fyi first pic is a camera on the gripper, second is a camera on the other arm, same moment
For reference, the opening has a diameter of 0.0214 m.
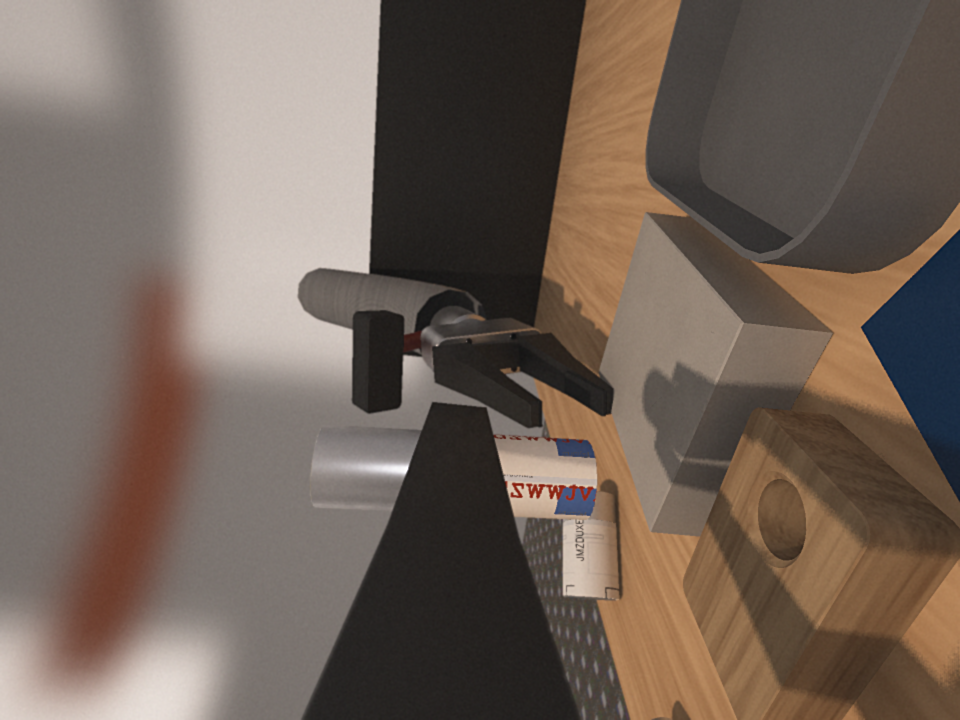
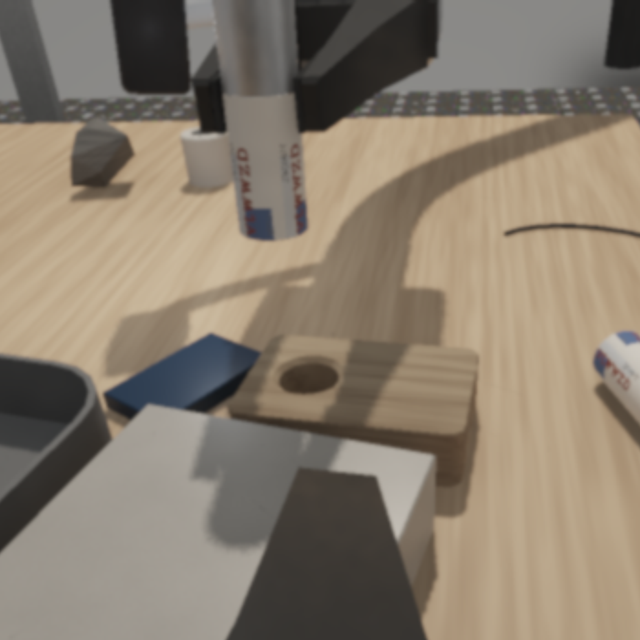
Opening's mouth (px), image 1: (774, 518)
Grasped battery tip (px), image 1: (585, 479)
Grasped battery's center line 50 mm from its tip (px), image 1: (398, 469)
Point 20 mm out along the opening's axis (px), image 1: (703, 511)
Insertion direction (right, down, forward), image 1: [0.99, 0.11, 0.05]
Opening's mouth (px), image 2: (308, 374)
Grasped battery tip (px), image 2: (273, 229)
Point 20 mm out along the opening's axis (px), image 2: (303, 323)
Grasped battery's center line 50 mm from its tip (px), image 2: (257, 44)
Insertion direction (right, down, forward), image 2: [0.05, 0.79, 0.61]
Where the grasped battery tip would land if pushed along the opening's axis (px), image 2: (292, 376)
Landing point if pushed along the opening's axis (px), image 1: (776, 497)
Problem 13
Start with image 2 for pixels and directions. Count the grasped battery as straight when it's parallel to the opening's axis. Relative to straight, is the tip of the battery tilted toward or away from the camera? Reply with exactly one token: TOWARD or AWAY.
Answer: TOWARD
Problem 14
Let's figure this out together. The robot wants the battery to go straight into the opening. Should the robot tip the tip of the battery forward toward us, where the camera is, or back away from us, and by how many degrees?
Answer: Back away from us, 2.0 degrees.
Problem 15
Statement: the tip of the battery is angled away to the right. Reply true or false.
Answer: false
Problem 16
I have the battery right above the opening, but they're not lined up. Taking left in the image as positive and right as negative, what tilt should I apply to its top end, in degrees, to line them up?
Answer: 1.8°
